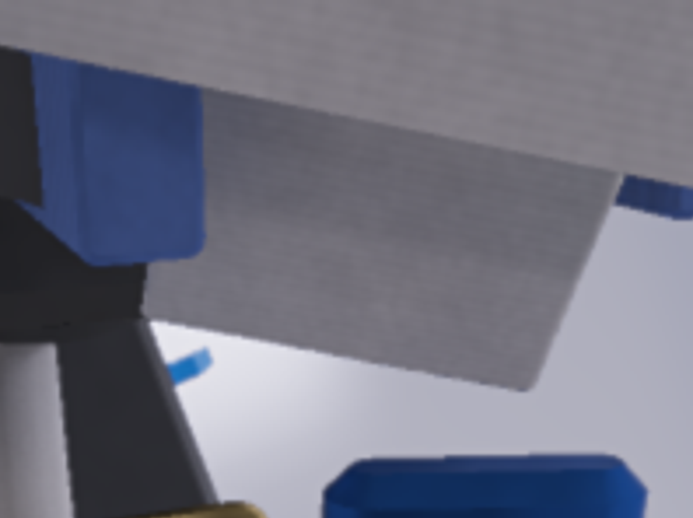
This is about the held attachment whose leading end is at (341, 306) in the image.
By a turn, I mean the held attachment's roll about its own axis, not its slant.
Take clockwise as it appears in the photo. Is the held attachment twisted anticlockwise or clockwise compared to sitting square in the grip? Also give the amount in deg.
18° clockwise
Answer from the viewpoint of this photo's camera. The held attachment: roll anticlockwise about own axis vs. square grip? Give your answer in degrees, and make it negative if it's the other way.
-18
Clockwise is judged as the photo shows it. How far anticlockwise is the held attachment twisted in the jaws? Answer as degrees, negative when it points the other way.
-18
